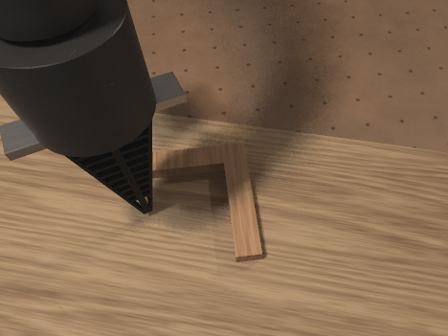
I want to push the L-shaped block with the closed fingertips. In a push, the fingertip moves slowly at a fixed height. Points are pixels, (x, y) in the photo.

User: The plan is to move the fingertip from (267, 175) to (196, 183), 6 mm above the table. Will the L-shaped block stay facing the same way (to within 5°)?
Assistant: Yes.

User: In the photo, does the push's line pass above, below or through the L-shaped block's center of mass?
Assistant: Through it

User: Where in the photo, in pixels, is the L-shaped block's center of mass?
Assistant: (210, 182)

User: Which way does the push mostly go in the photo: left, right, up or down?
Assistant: left
